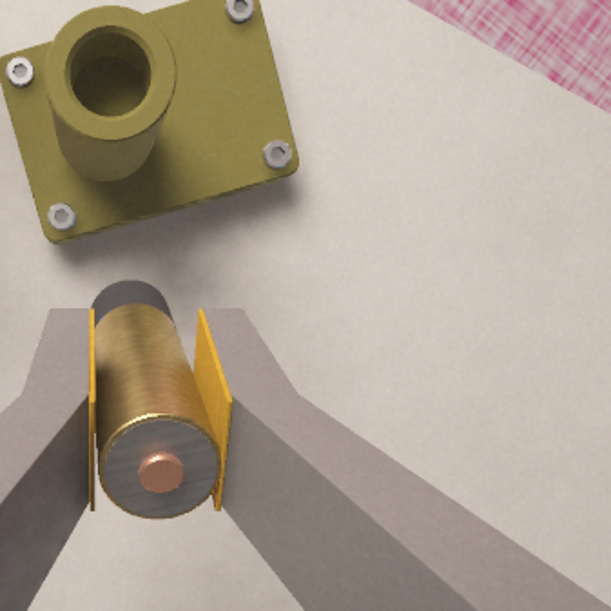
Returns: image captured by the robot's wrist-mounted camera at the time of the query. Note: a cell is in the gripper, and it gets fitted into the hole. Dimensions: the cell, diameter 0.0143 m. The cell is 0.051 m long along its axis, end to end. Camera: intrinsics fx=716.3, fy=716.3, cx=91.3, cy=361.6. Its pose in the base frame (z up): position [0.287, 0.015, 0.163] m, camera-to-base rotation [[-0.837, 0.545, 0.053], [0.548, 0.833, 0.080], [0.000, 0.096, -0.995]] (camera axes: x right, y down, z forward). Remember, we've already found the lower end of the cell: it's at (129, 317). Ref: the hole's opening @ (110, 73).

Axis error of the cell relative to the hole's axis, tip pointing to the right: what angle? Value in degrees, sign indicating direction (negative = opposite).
-1
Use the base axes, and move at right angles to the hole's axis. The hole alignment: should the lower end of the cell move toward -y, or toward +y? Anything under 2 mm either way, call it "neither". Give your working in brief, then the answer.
Move to the right ≈ -3.2 mm, along [-0.84, 0.55, 0.00]
Move toward the bottom of the picture ≈ -43.7 mm, along [0.55, 0.84, 0.00]
y: -3.2 × 0.55 + -43.7 × 0.84 = -38.5 mm
Answer: -y
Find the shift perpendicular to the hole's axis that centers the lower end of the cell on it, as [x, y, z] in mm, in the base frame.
[-21.2, -38.3, 0.0]
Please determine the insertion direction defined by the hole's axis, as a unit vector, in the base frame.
[0.00, 0.00, -1.00]
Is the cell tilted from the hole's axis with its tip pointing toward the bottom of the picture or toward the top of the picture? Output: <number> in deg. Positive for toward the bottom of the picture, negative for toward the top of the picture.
-18
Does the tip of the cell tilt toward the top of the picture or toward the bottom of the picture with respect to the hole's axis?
Up
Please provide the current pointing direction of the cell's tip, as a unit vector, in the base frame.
[-0.15, -0.28, -0.95]
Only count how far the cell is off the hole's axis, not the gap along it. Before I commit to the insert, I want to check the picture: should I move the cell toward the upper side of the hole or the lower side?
Move it toward the upper side in the picture.
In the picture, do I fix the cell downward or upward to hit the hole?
Fix it upward in the picture.
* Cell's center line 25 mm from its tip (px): (141, 377)
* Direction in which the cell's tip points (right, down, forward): [-0.02, -0.40, 0.91]
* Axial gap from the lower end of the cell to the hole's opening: 6.0 mm
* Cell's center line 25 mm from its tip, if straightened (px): (138, 323)
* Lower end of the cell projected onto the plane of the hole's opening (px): (127, 316)
